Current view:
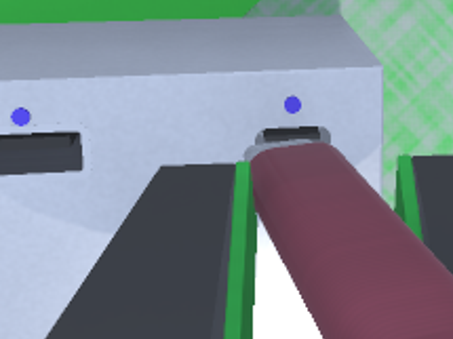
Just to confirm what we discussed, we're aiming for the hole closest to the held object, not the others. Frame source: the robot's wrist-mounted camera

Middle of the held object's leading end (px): (278, 151)
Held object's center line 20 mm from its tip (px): (328, 222)
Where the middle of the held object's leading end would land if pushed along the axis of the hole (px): (277, 145)

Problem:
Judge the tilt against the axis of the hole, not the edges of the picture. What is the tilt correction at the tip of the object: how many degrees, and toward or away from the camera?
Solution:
2° away from the camera

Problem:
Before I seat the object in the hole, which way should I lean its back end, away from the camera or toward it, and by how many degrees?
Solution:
Toward the camera, by 2 degrees.
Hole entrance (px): (293, 140)

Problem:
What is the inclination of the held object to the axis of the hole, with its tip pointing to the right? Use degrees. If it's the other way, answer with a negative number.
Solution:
-9

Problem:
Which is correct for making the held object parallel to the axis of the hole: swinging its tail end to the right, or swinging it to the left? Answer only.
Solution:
Left
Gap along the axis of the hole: 2.1 mm
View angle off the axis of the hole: 20 deg
